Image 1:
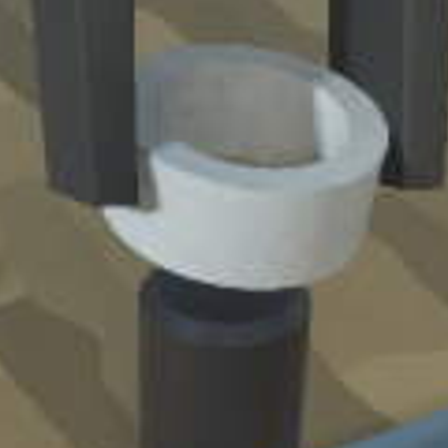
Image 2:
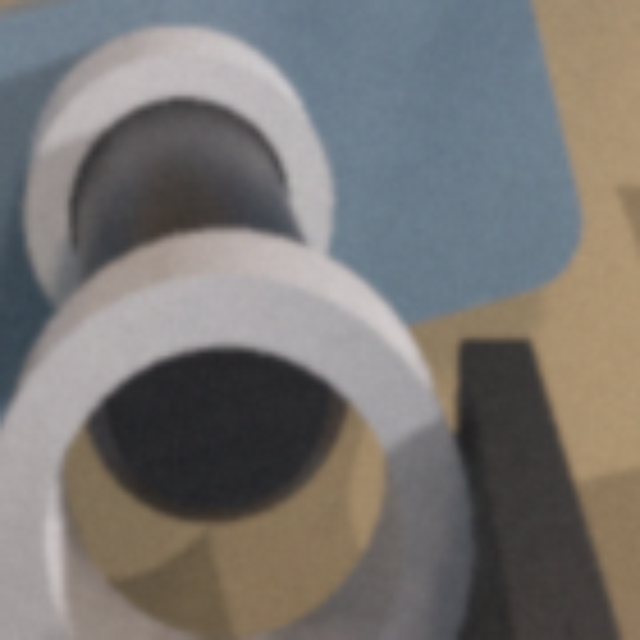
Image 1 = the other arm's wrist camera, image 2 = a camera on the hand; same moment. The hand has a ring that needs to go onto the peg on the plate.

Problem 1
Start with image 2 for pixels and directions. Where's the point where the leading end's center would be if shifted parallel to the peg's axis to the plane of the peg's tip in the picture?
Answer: x=212, y=402
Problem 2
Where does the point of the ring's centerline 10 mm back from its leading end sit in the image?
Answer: x=225, y=512
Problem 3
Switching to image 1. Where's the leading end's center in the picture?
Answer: x=231, y=208
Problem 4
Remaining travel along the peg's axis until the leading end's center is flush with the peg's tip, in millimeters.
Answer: 10.9 mm
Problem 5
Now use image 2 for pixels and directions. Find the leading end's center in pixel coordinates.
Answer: x=225, y=462
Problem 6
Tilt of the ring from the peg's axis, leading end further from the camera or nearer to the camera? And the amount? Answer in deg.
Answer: further, 7 degrees
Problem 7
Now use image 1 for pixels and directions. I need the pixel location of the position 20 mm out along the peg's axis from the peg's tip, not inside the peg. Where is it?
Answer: x=232, y=147
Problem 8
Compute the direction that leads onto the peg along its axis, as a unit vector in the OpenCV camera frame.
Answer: [0.01, 0.85, 0.52]
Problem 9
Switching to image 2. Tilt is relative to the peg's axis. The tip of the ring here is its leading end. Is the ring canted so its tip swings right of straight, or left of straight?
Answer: Right
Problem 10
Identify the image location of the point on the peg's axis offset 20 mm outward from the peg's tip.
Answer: x=244, y=512
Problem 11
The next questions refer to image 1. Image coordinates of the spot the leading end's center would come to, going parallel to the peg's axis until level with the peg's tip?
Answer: x=227, y=279
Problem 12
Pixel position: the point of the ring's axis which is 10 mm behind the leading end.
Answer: x=244, y=141
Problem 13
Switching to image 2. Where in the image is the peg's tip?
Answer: x=219, y=393
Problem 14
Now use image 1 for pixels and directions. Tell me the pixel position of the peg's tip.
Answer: x=225, y=283
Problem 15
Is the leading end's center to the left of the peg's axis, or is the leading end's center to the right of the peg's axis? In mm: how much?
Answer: right, 0.2 mm
